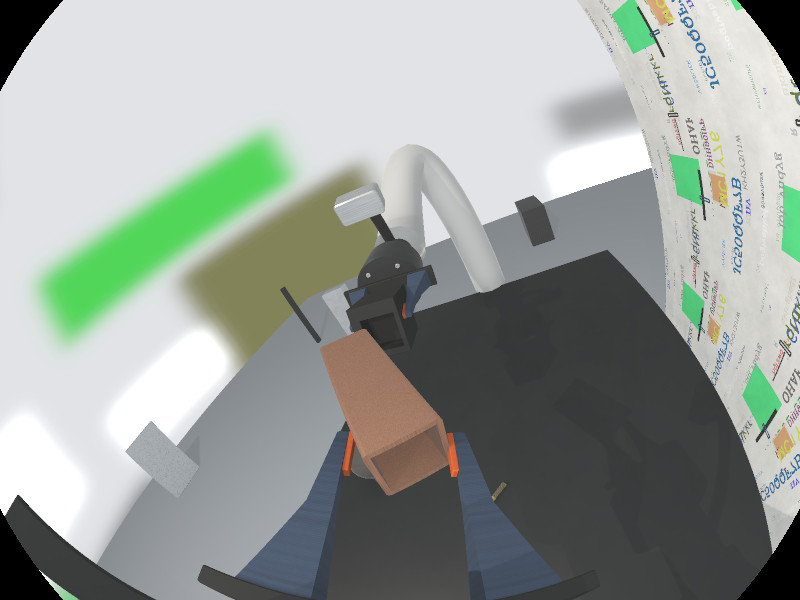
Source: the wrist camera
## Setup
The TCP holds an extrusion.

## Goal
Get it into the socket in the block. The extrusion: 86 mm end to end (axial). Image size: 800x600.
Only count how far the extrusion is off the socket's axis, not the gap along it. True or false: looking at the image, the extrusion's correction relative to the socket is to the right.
True
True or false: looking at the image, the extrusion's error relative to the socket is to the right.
False
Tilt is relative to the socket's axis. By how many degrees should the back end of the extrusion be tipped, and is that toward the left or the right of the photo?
32.8°, toward the left.
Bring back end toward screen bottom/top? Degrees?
Toward screen top, 2.2°
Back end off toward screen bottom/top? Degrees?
Toward screen bottom, 2.2°
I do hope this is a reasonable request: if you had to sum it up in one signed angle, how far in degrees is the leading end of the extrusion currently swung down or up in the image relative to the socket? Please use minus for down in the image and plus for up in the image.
+2.2°
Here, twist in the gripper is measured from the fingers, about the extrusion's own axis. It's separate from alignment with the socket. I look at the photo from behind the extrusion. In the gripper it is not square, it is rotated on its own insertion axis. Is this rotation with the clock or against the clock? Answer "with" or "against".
against
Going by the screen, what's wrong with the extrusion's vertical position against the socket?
It's high
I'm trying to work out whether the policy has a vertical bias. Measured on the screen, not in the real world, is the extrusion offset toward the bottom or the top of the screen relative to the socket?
Top
